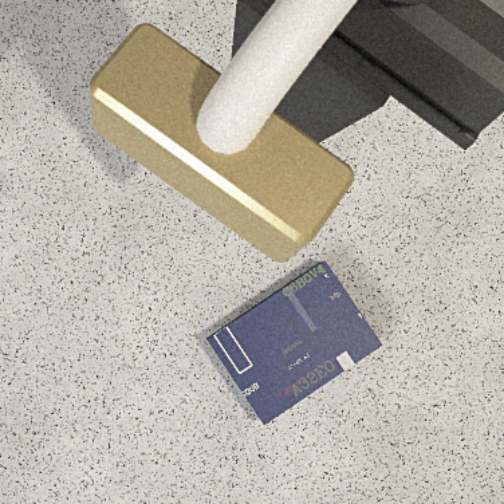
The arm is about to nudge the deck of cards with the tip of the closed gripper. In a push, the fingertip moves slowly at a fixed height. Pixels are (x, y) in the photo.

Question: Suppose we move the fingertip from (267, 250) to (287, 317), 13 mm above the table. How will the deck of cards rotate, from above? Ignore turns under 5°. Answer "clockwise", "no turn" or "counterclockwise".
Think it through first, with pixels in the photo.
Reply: In the photo, it goes mostly down.
The center of mass is at (292, 341).
The push's line passes through the center of mass.
Pushing down, through the center of mass, slides it with almost no turn.
Answer: no turn
